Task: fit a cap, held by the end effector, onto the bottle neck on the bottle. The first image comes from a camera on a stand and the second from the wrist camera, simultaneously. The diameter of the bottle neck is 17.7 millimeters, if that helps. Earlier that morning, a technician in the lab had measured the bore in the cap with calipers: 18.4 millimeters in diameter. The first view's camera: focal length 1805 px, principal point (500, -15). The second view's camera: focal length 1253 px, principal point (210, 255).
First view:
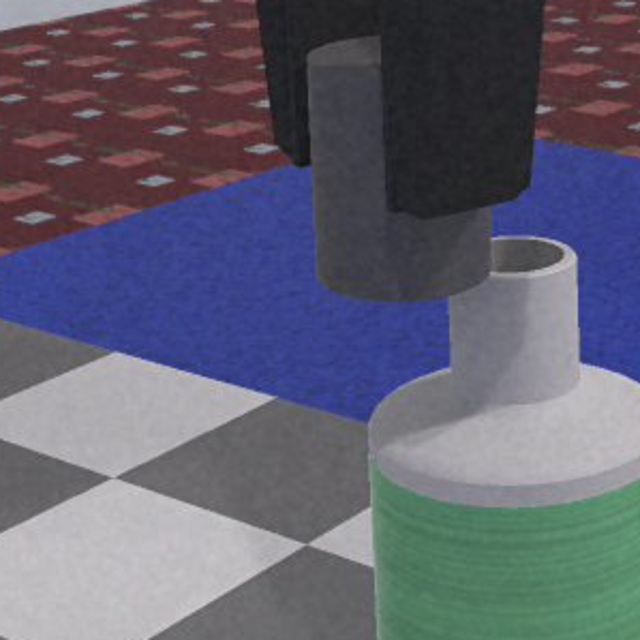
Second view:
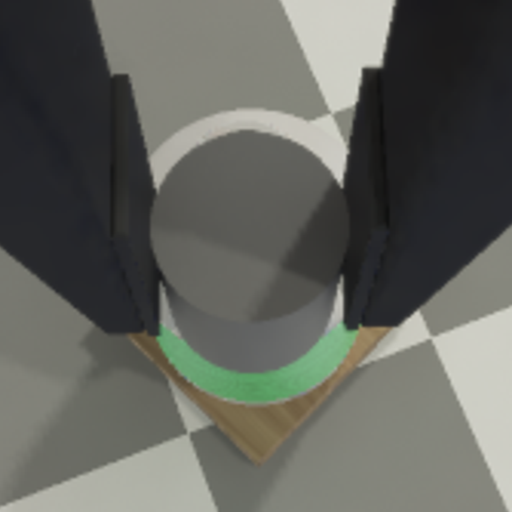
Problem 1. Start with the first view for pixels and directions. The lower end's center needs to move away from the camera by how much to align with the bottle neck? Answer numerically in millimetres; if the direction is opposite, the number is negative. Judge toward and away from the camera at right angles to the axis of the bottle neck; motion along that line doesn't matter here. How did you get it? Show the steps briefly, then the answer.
The first view: lower end at (404, 271), bottle neck at (511, 255)
The second view: lower end at (251, 291), bottle neck at (245, 176)
Let g be the gap along the axis, d the offset away from the first view's camera, and s the offset to the right in the first view
s ≈ -14.4 mm
In the first view it looks -1.7 mm out along the axis: 0.95 g + 0.32 d + 0.01 s = -1.7
In the second view it looks -0.5 mm across the axis (right is positive): -0.82 d + 0.57 s = -0.5
Solving: g = 1.5 mm, d = -9.4 mm
=> 9.4
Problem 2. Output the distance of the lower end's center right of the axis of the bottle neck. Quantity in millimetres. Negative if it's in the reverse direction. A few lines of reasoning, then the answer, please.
Lower end at (404, 271), bottle neck at (511, 255)
Gap along the axis ≈ 1.5 mm
Pushed straight on, it lands at (404, 282)
Its miss has a component of 107.6 px left
Scale that way ≈ 7.48 px/mm
Offset = 107.6 / 7.48 = 14.4 mm
=> -14.4
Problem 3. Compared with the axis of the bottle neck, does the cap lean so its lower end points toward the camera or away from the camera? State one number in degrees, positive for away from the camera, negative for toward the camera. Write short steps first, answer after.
If it were straight, the cap would be seen about 71° from end-on
It's seen about 70° from end-on
Its upper end leans 71 - 70 = 1° toward the camera, so its lower end points away from the camera
=> 1
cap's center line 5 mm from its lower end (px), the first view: (403, 235)
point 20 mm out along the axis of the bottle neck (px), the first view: (506, 112)
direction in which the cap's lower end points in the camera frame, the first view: [0.02, 0.98, 0.19]
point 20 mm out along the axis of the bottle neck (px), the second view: (241, 122)
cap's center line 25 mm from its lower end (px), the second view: (249, 235)
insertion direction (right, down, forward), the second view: [0.06, 0.29, 0.96]
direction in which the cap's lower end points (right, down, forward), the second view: [0.04, 0.29, 0.96]
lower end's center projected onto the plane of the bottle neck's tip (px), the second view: (251, 294)
